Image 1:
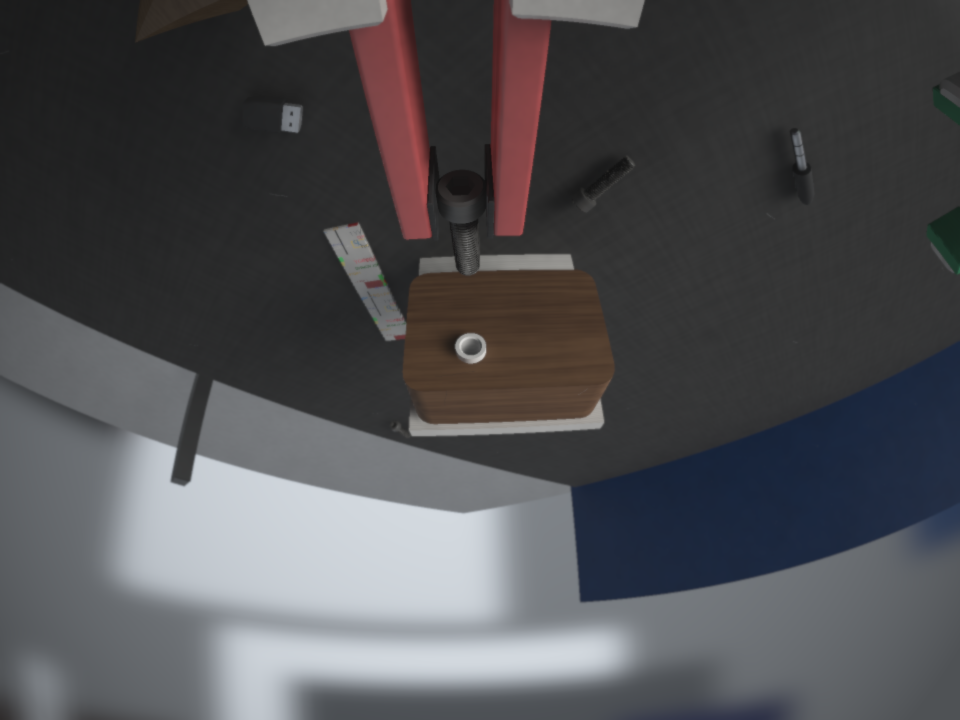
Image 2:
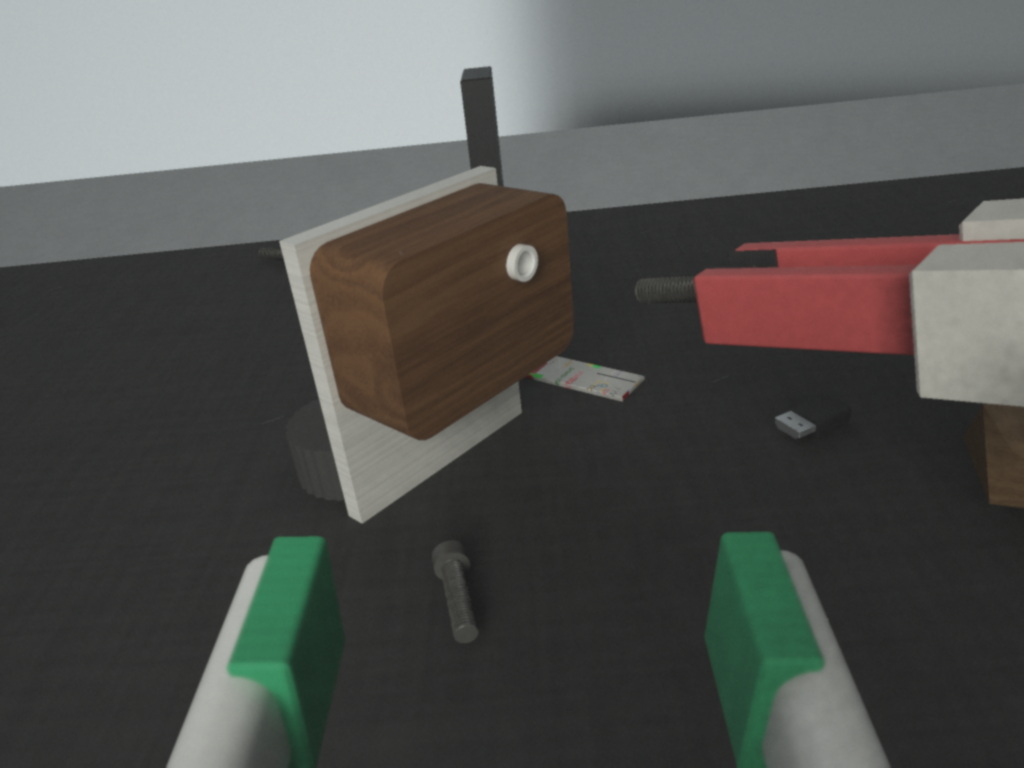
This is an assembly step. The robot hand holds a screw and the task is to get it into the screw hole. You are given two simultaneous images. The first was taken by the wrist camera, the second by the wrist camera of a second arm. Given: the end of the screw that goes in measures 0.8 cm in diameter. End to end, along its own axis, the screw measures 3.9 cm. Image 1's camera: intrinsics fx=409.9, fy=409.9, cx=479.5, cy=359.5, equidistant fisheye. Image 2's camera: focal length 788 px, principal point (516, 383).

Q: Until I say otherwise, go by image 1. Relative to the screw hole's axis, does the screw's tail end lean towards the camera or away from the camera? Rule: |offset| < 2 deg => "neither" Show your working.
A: Tip at (468, 265)
30 mm back along its center line: (462, 207)
If it were straight, that would be at (464, 189)
The difference has a component of 15.3 px towards the camera
At about 2.25 px/mm, that's 15.3 / 2.25 = 6.8 mm
Its tail end leans asin(6.8 / 30) = 13° that way, so its tip points away from the camera
=> Towards
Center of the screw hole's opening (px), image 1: (470, 345)
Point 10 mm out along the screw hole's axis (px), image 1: (469, 332)
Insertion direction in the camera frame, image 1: [0.01, 0.50, 0.86]
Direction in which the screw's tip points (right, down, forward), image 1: [0.02, 0.29, 0.96]
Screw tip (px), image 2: (641, 291)
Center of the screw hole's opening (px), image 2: (526, 263)
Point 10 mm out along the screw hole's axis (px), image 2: (548, 268)
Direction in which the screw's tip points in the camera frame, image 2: [-0.72, -0.05, 0.69]
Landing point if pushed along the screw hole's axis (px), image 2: (524, 264)
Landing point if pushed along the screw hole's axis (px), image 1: (472, 345)

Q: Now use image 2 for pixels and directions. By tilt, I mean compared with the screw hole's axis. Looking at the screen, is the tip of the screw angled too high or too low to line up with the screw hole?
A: Too low

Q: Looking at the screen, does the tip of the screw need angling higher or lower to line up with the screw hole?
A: Higher
